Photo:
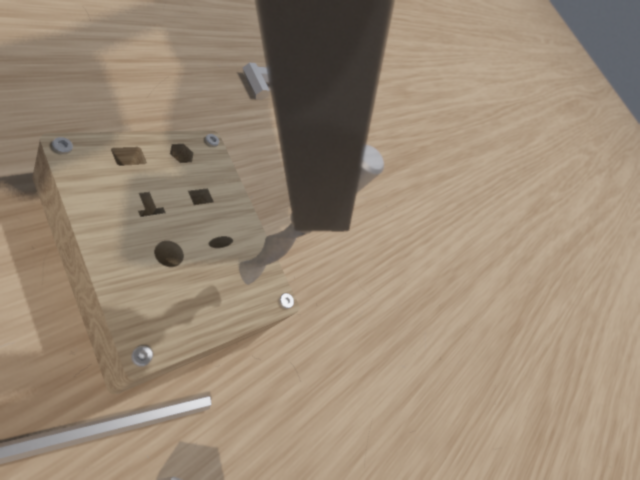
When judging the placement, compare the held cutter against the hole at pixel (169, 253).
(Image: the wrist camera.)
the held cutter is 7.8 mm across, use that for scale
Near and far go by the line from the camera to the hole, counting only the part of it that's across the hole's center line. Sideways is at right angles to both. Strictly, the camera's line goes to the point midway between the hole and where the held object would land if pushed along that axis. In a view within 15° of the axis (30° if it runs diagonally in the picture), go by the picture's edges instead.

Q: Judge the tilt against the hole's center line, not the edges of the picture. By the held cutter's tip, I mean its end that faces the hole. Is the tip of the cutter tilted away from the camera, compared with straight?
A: Yes
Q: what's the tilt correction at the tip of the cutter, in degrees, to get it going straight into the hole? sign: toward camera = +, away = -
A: +3°
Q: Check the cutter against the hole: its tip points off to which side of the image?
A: Right
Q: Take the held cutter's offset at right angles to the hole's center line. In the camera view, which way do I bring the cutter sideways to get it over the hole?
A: To the left
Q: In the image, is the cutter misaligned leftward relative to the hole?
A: No
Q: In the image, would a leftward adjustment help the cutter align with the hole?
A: Yes
